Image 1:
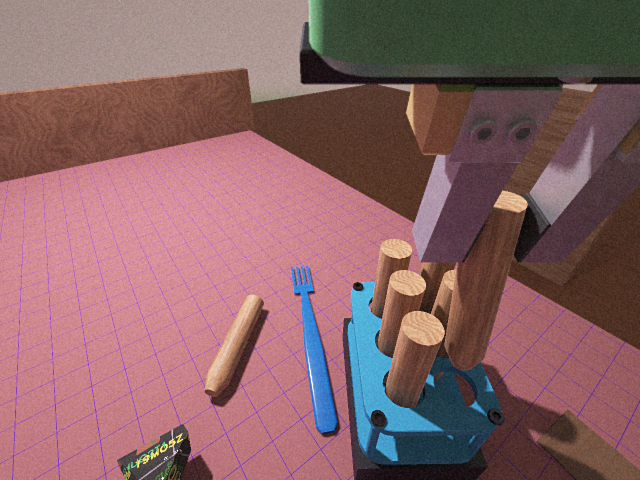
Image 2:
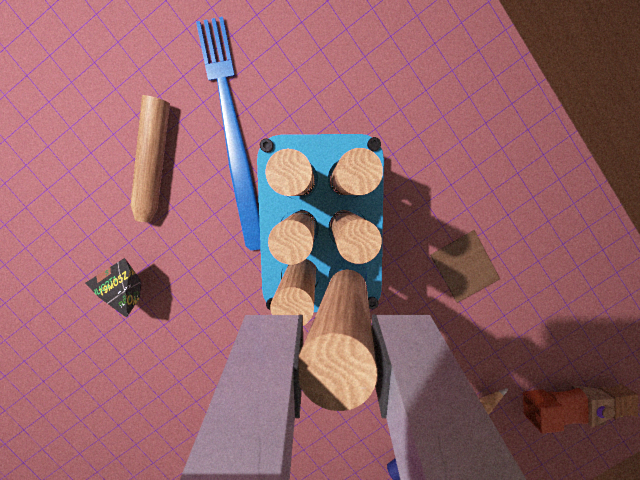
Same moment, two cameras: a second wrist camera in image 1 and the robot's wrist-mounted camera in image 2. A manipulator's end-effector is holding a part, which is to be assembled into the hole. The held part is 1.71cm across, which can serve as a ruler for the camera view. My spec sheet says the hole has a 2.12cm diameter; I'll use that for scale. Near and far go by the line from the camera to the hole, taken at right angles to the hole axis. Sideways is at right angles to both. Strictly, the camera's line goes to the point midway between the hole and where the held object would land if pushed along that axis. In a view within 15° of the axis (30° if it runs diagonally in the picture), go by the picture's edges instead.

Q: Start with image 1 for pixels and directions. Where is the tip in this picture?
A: (461, 361)
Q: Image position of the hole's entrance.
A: (455, 385)
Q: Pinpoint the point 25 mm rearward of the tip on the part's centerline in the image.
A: (469, 325)
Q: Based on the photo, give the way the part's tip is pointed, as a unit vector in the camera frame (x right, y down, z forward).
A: [0.12, 0.83, 0.55]
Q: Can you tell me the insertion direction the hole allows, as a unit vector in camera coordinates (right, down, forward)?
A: [0.00, 0.80, 0.60]
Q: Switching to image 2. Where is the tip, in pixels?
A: (348, 283)
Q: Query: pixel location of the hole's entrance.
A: (347, 275)
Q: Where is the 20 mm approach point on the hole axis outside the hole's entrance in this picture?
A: (351, 286)
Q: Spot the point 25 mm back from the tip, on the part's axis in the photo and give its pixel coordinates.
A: (346, 297)
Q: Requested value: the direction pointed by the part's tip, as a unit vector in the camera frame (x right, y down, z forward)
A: [0.12, -0.08, 0.99]
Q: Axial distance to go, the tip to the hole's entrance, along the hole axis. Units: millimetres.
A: 20 mm
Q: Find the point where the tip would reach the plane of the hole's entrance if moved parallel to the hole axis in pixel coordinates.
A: (345, 273)
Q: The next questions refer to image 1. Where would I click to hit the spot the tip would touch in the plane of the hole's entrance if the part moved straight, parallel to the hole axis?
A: (451, 382)
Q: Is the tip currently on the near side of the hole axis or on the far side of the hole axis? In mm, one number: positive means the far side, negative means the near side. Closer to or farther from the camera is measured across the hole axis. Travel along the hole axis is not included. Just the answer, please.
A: 0
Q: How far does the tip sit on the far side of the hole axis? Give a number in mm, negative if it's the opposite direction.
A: 0
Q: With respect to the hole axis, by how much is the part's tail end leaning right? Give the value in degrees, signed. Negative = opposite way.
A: -8
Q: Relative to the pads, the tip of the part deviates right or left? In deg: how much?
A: 7 degrees right
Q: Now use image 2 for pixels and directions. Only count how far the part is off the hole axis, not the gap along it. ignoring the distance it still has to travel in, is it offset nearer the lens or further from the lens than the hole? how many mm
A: nearer the lens, 2 mm
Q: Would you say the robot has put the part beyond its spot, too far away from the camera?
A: No
